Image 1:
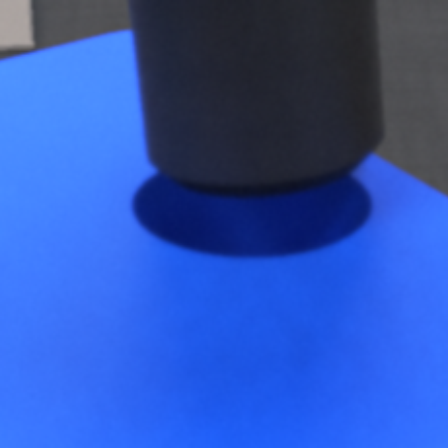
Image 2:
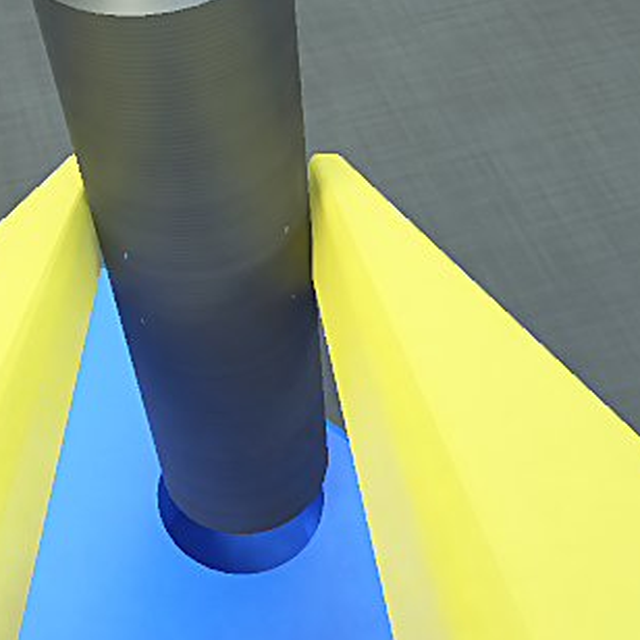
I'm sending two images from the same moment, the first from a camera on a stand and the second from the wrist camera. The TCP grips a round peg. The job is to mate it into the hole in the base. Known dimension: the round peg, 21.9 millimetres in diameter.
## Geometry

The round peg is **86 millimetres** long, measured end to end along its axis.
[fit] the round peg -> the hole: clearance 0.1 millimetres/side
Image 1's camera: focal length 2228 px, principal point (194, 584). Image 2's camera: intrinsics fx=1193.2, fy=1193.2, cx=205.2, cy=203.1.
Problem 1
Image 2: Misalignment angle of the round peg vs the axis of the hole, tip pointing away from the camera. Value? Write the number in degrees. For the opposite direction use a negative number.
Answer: -3
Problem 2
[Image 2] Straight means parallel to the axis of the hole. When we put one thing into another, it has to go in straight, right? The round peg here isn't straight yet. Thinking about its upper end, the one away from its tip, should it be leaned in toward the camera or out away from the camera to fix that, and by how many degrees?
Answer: In toward the camera, 3 degrees.
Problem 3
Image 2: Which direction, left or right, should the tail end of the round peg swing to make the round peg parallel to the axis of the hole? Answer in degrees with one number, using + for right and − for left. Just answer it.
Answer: 7
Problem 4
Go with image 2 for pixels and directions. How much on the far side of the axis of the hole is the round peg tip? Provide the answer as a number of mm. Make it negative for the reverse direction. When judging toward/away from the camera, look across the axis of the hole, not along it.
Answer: 2.7
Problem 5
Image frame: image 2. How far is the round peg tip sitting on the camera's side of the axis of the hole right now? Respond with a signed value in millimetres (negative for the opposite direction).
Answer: -2.7
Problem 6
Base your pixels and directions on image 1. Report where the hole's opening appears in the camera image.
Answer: (251, 202)
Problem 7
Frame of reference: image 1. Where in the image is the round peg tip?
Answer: (266, 162)
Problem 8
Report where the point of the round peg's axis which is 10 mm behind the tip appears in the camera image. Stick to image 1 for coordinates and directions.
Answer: (257, 56)
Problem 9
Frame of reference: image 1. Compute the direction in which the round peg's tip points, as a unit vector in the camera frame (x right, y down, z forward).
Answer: [0.10, 0.86, 0.50]
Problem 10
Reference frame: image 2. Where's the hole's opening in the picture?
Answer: (240, 493)
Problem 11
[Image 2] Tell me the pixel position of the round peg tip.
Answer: (245, 465)
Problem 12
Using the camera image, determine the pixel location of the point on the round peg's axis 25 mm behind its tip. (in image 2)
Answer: (226, 355)
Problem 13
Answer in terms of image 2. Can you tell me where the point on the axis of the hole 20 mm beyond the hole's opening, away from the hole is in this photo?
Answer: (244, 419)
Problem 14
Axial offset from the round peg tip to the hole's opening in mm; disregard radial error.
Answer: 2.9 mm
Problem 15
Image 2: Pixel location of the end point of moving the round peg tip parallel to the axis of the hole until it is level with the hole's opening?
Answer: (245, 475)
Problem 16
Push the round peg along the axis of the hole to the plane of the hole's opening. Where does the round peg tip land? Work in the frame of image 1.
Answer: (266, 191)
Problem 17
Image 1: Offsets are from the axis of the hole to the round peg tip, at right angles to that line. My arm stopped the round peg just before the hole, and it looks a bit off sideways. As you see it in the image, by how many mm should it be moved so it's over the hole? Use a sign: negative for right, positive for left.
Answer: +1.3 mm
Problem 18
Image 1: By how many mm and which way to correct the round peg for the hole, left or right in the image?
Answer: 1.3 mm left
